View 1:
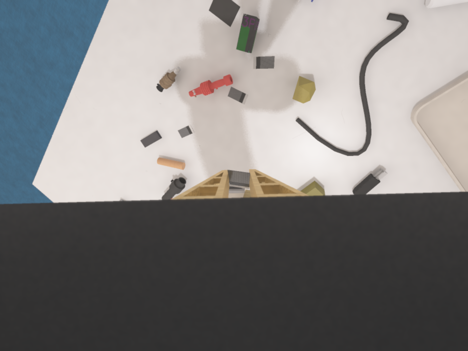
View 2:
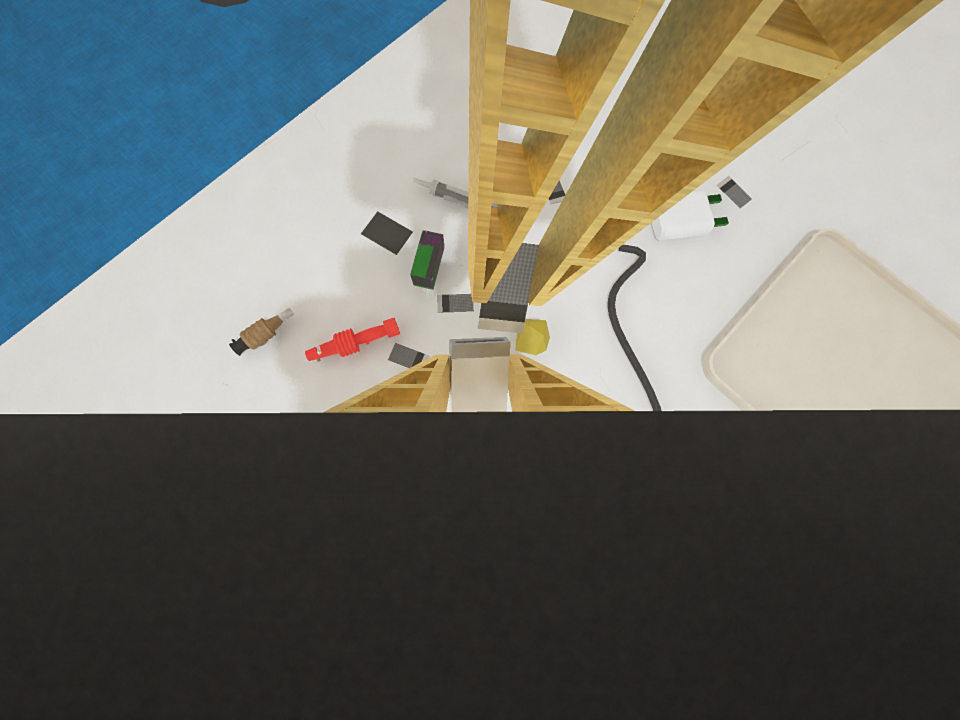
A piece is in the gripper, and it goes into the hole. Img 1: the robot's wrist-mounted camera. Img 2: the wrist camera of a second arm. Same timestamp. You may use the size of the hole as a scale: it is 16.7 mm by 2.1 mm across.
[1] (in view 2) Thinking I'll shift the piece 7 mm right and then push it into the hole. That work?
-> Not yet. That move goes the wrong way. Tilt the piece's tail end 7° left and 3° to the far side, pivoting on its leading end. Twist it 7° counterclockwise, as seen from its tail end. Move the piece 7 mm left. Then guide it straight in.
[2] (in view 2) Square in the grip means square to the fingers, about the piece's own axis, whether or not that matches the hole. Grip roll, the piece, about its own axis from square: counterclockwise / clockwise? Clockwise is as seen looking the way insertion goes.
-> Clockwise
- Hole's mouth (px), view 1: x=231, y=187
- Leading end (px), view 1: x=239, y=187
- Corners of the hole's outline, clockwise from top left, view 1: x=221, y=186, x=242, y=186, x=242, y=188, x=221, y=188
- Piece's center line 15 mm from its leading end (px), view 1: x=239, y=179
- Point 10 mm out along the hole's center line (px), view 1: x=230, y=182
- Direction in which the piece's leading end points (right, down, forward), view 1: [0.03, 0.39, 0.92]
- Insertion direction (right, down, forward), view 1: [0.13, 0.46, 0.88]
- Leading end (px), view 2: x=500, y=330
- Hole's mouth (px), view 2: x=479, y=340
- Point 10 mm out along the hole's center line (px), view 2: x=480, y=312
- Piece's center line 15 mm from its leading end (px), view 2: x=507, y=288
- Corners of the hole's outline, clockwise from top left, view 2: x=455, y=340, x=502, y=338, x=504, y=340, x=456, y=342
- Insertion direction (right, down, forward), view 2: [-0.03, 0.93, 0.37]
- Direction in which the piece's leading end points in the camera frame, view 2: [-0.14, 0.90, 0.42]
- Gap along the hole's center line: 4 mm
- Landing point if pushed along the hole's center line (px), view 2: x=499, y=341
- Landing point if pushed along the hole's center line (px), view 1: x=239, y=188
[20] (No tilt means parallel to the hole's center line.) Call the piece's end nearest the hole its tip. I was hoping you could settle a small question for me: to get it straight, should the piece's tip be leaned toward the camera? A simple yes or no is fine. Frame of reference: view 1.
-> Yes
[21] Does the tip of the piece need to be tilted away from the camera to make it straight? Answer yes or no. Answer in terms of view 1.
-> no
